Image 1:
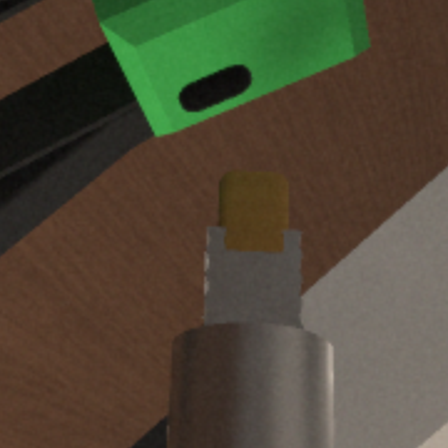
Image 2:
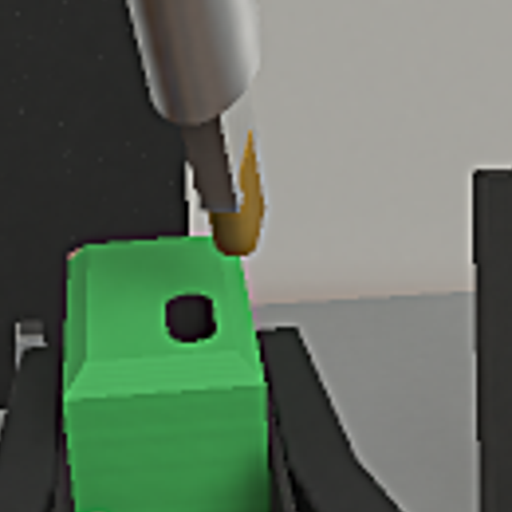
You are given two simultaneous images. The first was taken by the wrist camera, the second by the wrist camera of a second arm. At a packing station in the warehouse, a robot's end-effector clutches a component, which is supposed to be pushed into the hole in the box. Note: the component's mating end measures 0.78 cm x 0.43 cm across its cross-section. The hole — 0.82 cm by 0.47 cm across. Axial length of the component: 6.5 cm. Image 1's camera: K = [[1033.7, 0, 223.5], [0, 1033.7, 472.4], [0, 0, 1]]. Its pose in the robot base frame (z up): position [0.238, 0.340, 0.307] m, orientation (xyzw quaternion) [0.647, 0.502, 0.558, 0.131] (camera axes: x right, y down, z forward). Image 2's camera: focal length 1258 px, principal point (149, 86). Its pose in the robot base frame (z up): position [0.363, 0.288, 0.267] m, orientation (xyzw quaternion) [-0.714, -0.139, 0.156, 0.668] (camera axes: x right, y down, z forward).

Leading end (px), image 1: (253, 183)
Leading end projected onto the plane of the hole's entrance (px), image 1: (229, 118)
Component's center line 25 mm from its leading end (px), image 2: (200, 28)
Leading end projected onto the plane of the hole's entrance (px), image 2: (244, 311)
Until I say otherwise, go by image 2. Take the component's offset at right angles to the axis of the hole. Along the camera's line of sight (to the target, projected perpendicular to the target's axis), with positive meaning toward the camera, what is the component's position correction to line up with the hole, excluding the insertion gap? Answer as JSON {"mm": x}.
{"mm": 1}
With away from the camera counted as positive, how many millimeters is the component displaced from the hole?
1 mm
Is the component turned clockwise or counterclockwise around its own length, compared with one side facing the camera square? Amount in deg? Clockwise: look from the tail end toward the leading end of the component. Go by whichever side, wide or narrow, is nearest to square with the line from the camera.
Clockwise, 18°
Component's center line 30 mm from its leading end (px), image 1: (251, 419)
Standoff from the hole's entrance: 10 mm
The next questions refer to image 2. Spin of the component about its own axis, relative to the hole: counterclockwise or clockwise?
Clockwise
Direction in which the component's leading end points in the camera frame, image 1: [0.02, -0.91, 0.42]
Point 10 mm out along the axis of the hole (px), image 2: (184, 230)
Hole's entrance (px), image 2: (190, 317)
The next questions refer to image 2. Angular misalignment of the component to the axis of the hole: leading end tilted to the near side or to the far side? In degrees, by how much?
Far side, 17°
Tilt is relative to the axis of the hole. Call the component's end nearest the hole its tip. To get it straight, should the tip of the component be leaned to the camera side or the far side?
Lean it 17° to the camera side.
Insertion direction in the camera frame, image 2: [0.07, 0.92, 0.40]
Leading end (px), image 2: (240, 228)
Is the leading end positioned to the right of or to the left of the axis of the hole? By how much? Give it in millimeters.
Right, 5 mm
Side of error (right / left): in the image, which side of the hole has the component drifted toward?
Right
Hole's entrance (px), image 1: (215, 89)
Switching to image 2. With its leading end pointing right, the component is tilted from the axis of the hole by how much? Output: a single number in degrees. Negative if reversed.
6
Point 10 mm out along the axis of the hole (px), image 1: (241, 159)
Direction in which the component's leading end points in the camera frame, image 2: [0.18, 0.75, 0.63]
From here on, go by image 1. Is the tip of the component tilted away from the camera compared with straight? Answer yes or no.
yes
